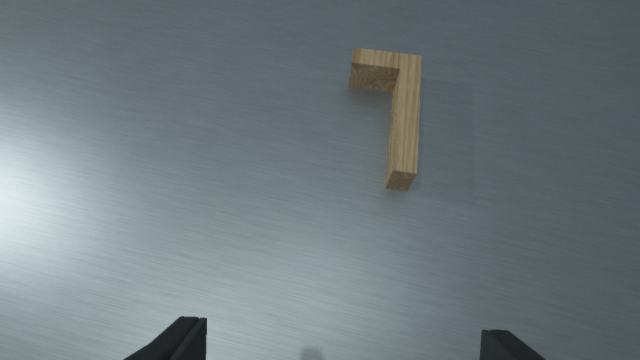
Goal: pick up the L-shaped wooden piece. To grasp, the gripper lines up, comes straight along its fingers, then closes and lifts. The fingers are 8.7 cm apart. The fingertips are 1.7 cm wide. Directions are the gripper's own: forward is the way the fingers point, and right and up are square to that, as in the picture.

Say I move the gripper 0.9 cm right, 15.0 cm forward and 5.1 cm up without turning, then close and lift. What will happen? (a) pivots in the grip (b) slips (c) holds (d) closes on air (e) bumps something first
e

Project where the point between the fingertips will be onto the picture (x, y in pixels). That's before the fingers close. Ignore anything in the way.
(346, 171)

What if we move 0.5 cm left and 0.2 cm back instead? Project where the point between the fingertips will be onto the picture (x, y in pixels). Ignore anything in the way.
(326, 351)

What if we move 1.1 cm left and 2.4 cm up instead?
(312, 273)

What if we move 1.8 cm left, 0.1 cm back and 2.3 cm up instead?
(290, 275)

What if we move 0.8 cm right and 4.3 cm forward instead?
(355, 298)

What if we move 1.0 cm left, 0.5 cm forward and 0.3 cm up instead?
(313, 329)

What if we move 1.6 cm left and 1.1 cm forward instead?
(294, 330)

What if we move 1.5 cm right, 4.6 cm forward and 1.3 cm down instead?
(368, 325)
